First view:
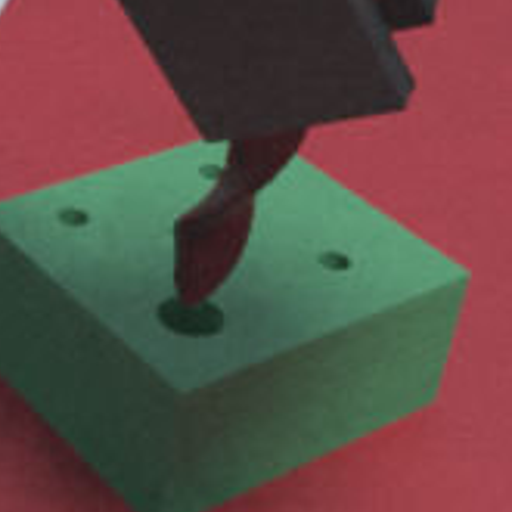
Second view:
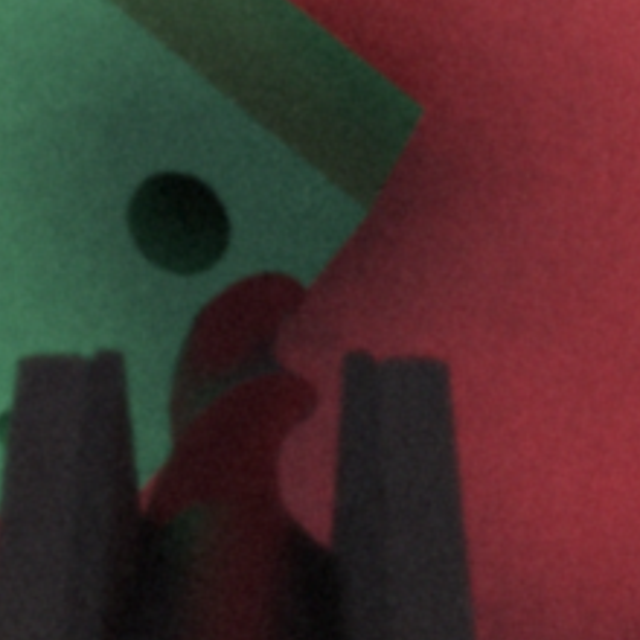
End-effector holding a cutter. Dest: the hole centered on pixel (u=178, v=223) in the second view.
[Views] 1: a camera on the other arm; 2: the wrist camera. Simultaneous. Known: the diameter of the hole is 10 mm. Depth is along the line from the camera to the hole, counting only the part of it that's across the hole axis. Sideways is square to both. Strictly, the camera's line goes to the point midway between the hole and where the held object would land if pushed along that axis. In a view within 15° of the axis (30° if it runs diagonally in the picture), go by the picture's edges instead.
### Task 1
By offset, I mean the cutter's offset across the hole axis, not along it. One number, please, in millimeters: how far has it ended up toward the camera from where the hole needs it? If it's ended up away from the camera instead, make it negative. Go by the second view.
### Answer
+6.6 mm
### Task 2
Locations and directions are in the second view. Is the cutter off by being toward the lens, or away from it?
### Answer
Toward the lens, 6.6 mm.
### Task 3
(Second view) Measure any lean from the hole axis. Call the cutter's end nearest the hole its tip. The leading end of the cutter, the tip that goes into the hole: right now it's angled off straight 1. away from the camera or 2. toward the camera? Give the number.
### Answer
1
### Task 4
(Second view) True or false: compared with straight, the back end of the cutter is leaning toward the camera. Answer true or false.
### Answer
true
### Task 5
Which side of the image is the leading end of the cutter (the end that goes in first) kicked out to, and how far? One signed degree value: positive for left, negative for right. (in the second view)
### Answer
6°
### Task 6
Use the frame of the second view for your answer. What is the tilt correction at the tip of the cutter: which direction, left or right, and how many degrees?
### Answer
Right, 6°
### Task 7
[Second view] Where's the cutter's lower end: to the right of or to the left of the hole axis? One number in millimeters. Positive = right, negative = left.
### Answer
+8.9
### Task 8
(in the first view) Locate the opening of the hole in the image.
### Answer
(190, 316)
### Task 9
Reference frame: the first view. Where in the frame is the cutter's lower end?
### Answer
(188, 277)
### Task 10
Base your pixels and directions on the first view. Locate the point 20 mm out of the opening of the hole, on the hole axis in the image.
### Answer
(210, 199)
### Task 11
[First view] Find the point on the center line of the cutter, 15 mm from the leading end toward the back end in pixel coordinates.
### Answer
(221, 211)
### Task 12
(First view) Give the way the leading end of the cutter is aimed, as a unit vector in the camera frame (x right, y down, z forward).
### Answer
[-0.20, 0.61, 0.77]
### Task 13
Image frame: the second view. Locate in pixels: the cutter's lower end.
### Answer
(248, 309)
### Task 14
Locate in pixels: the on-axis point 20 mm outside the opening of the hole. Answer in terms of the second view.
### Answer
(89, 331)
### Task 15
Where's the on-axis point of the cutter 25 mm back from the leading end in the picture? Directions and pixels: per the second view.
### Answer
(242, 418)
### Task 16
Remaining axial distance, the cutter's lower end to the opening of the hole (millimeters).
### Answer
14.3 mm
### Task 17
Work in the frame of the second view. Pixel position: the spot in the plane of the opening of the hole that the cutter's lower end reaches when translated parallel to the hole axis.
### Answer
(297, 233)
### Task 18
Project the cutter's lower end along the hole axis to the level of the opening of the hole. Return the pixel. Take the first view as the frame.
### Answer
(174, 361)
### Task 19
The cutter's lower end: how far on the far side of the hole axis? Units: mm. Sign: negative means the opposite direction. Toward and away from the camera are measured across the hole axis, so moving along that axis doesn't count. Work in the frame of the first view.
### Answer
-11.0
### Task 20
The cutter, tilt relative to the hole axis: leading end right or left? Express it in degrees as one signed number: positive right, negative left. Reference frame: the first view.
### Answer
-10
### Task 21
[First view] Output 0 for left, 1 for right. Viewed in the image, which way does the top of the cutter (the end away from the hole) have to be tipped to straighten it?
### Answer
0
